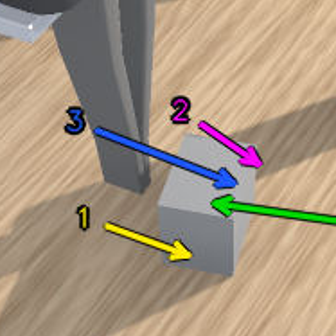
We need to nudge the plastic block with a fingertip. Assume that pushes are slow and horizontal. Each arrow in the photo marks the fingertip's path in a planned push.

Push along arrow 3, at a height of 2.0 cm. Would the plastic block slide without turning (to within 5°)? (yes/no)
no
